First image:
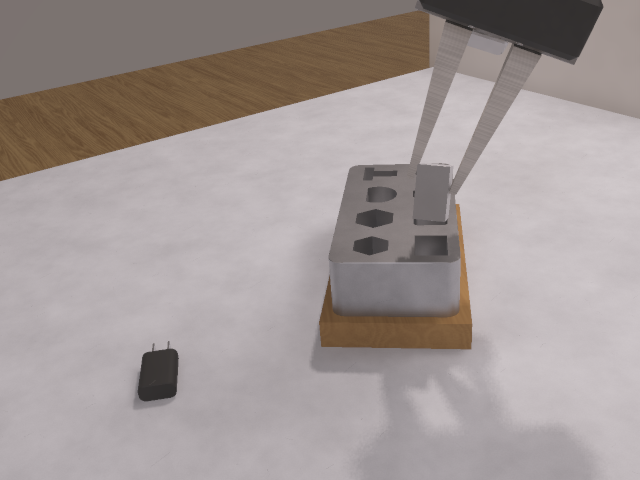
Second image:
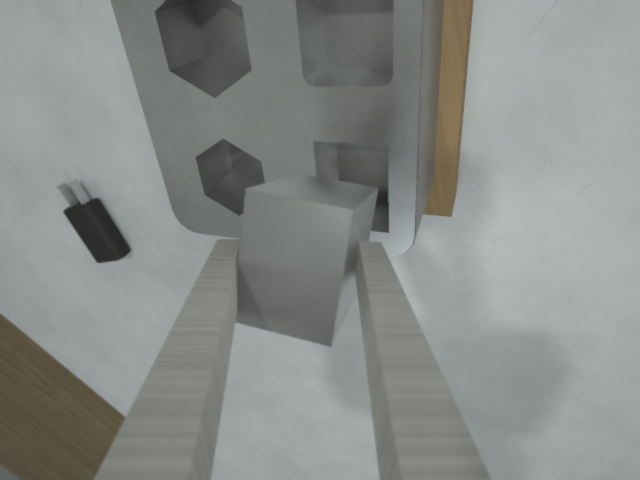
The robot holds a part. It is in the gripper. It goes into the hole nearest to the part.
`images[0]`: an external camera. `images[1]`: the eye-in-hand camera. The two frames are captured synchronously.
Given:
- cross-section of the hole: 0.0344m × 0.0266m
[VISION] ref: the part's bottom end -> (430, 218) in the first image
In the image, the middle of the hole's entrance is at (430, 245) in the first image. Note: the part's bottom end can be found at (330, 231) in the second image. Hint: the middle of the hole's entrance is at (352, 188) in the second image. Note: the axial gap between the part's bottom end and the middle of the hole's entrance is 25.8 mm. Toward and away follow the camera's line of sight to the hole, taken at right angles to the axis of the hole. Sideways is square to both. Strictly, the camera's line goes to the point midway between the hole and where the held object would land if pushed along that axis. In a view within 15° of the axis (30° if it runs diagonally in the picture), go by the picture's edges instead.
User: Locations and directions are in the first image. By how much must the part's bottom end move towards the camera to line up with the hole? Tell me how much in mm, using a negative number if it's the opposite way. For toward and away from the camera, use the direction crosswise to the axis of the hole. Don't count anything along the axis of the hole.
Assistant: -2.5

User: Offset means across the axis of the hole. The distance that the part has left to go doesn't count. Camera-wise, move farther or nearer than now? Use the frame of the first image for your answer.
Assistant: Farther

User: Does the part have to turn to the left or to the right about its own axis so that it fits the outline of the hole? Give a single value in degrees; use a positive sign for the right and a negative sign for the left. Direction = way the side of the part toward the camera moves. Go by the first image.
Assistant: +8

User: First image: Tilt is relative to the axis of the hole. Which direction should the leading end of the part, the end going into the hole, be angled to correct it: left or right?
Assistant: right

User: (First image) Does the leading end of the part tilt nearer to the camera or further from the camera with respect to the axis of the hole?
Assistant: nearer

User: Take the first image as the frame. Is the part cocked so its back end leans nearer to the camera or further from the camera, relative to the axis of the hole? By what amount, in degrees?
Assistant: 20° further

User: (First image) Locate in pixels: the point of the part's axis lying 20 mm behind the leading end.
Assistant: (433, 193)

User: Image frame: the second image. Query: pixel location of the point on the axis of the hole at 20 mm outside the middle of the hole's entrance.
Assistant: (335, 215)

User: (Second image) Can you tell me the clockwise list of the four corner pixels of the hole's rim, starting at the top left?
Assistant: (313, 141), (388, 144), (388, 233), (321, 225)

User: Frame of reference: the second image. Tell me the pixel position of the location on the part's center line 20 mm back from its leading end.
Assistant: (314, 246)

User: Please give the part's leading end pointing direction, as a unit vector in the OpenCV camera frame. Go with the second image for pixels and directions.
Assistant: [0.24, -0.22, 0.95]

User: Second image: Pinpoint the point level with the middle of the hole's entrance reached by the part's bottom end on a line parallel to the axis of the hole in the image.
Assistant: (352, 194)

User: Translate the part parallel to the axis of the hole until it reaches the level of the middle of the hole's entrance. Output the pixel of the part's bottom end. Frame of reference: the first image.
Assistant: (430, 246)
